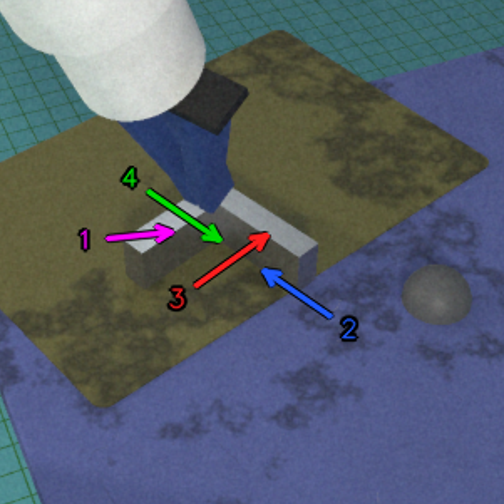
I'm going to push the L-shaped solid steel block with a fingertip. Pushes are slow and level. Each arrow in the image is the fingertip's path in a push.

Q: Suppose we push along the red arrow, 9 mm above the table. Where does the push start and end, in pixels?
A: From [196, 285] to [266, 235]

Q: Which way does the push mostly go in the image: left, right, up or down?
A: right

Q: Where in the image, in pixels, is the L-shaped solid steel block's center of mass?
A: [220, 236]

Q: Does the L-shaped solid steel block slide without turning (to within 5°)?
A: No.
